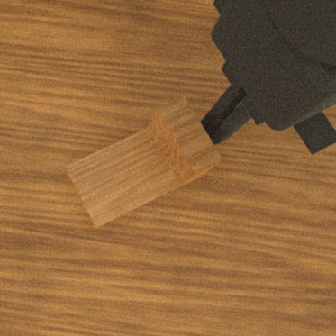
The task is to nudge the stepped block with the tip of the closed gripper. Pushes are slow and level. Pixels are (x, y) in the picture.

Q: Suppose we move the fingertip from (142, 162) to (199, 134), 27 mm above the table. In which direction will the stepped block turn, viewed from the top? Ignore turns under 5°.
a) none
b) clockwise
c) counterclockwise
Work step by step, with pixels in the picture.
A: In the picture, it goes mostly right.
The center of mass is at (154, 159). Projected to the push's height, it's at (157, 154).
The push's line passes through the center of mass.
Pushing right, through the center of mass, slides it with almost no turn.
Answer: a
